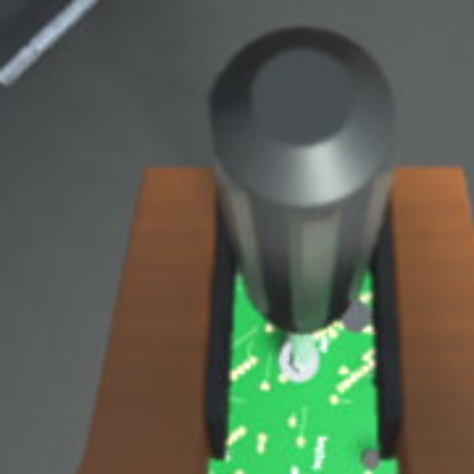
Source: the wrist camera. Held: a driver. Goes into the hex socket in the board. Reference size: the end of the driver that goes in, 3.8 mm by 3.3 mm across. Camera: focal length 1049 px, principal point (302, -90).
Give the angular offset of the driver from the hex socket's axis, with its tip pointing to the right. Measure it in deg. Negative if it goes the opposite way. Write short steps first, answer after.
Tip at (302, 360)
50 mm back along its center line: (302, 316)
If it were straight, that would be at (334, 375)
The difference has a component of 31.1 px to the left
At about 7.05 px/mm, that's 31.1 / 7.05 = 4.4 mm
Its rear end leans asin(4.4 / 50) = 5° that way, so its tip points to the right
Answer: 5
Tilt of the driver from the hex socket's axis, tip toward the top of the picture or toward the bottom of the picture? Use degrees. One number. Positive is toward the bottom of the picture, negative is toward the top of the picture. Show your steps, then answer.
Tip at (302, 360)
50 mm back along its center line: (302, 316)
If it were straight, that would be at (334, 375)
The difference has a component of 59.2 px toward the top of the picture
At about 7.67 px/mm, that's 59.2 / 7.67 = 7.7 mm
Its rear end leans asin(7.7 / 50) = 9° that way, so its tip points toward the bottom of the picture
Answer: 9
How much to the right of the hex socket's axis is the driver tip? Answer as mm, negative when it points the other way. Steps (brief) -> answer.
Tip at (302, 360), hex socket at (299, 360)
Gap along the axis ≈ 7.3 mm
Pushed straight in, it lands at (299, 359)
Its miss has a component of 0.2 px to the right
Scale that way ≈ 5.24 px/mm
Offset = 0.2 / 5.24 = 0.0 mm
Answer: 0.0
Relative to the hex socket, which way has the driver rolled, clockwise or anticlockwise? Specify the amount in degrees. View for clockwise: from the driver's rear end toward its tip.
Hard to tell from this view: probably between 4° clockwise and 27° anticlockwise. A closer look or another angle would help.
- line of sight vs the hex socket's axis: 5°
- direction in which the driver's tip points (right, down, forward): [0.00, 0.50, 0.87]
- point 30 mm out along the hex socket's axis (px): (314, 367)
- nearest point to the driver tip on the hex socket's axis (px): (302, 361)
